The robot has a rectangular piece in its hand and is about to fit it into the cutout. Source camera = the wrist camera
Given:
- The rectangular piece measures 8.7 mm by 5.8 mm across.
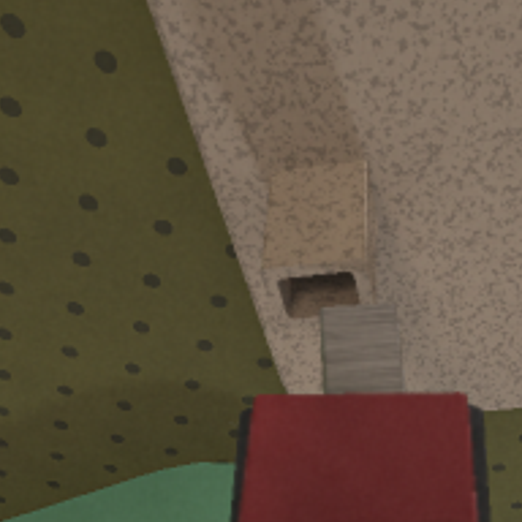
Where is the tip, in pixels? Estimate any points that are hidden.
(359, 325)
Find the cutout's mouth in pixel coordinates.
(319, 296)
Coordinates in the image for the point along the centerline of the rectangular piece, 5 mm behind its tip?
(361, 357)
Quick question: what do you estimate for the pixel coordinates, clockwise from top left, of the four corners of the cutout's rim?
(275, 279), (353, 270), (362, 312), (288, 319)
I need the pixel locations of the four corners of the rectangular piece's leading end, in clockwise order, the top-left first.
(318, 307), (397, 302), (397, 341), (322, 346)
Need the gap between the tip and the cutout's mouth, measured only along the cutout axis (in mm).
4.6 mm
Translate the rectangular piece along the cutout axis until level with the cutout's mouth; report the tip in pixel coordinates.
(359, 296)
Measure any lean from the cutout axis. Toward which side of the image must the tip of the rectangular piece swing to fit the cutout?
Right
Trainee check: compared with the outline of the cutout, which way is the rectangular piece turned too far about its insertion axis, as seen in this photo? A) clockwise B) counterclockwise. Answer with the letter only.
A
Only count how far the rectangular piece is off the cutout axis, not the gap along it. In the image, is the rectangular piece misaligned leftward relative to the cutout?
No
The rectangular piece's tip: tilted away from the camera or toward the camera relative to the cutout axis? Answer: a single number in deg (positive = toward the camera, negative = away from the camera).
-1
